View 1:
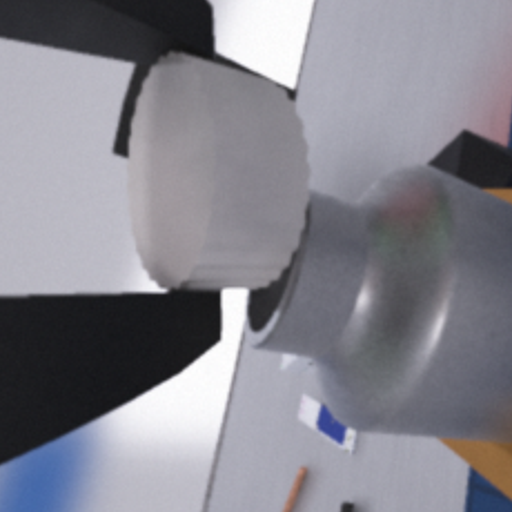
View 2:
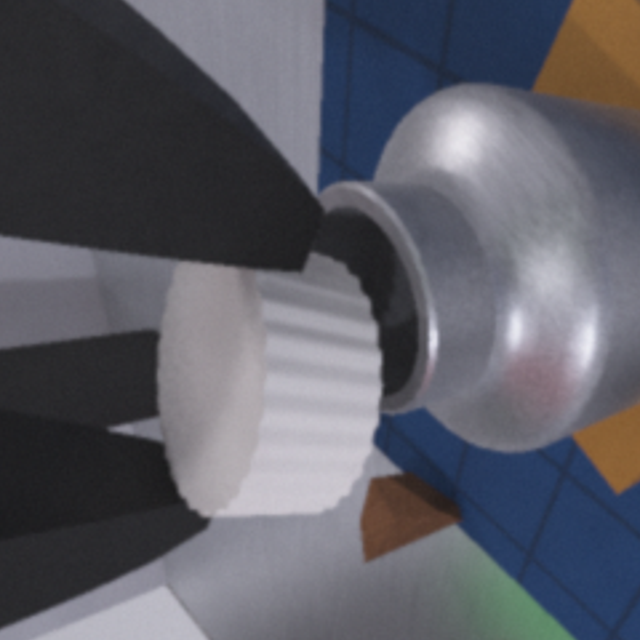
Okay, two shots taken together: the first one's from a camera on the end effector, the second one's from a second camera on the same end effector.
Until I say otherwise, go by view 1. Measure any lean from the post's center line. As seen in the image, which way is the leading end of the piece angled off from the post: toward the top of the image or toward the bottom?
top
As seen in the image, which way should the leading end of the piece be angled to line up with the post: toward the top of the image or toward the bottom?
bottom
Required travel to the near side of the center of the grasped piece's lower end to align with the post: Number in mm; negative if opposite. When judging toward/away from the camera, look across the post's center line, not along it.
+2
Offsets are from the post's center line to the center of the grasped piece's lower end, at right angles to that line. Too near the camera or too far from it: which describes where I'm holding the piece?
Too far from it.
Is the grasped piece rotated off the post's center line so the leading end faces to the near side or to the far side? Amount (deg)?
Far side, 15°
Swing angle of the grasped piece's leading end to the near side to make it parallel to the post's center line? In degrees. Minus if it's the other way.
+15
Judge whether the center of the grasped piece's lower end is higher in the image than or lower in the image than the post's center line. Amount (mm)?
Higher, 12 mm
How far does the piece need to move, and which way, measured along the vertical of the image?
12 mm toward the bottom
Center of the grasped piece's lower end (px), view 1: (253, 186)
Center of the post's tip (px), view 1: (271, 264)
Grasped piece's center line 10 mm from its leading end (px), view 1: (191, 178)
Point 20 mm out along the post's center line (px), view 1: (140, 229)
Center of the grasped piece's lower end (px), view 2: (311, 388)
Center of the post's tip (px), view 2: (360, 307)
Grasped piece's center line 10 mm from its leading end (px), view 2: (236, 378)
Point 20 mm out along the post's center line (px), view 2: (206, 330)
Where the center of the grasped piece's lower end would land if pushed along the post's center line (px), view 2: (349, 378)
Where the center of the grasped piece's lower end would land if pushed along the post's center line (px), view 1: (288, 198)
